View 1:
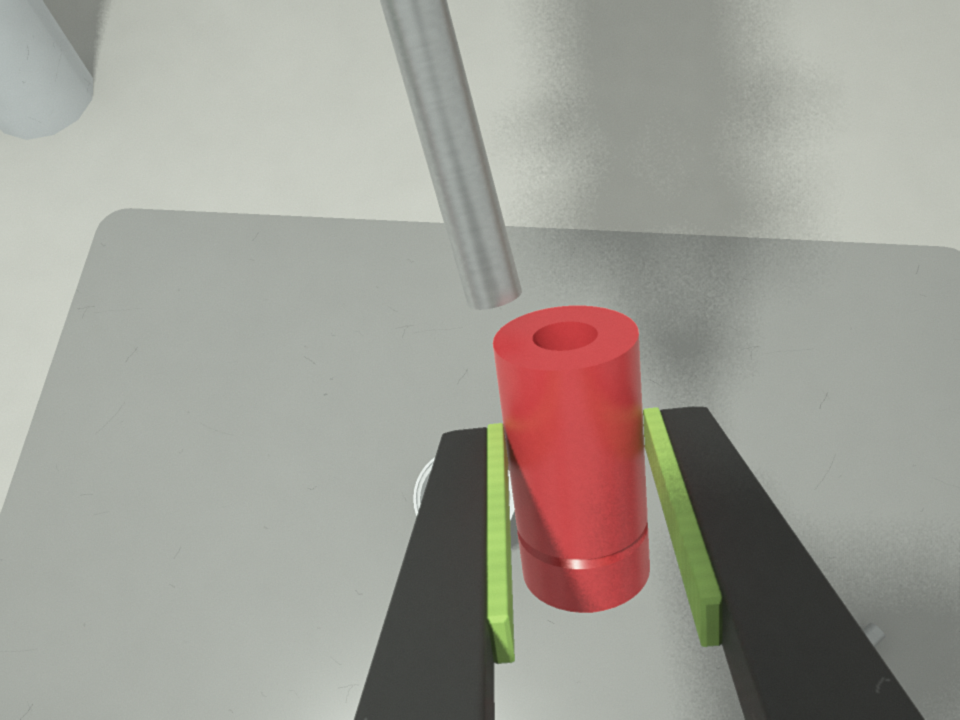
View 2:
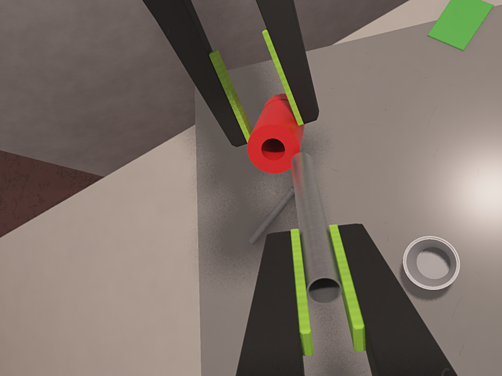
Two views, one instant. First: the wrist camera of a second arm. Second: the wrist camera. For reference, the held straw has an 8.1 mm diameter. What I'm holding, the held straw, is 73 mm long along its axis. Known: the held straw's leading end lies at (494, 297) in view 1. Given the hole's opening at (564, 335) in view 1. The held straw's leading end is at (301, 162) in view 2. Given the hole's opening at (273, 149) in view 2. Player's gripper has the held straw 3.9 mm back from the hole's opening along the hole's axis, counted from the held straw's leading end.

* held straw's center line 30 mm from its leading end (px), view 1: (437, 89)
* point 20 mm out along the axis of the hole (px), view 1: (552, 196)
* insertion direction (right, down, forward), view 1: [0.12, 0.89, 0.44]
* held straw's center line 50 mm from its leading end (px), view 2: (314, 235)
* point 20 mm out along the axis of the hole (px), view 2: (265, 172)
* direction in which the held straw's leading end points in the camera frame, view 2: [0.03, -0.44, 0.90]
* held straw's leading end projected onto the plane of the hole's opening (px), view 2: (302, 158)
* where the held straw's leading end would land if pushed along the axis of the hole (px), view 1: (497, 322)
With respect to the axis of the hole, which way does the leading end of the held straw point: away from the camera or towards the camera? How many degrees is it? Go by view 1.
towards, 2 degrees
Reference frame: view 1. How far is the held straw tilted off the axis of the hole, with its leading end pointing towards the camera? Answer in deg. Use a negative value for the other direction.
+2
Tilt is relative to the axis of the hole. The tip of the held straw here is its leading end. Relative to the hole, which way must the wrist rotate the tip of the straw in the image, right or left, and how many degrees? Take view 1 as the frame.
Left, 8 degrees
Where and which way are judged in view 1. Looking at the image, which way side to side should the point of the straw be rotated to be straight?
Left
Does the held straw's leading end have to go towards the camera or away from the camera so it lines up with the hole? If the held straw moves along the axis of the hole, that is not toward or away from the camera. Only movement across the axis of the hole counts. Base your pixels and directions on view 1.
towards
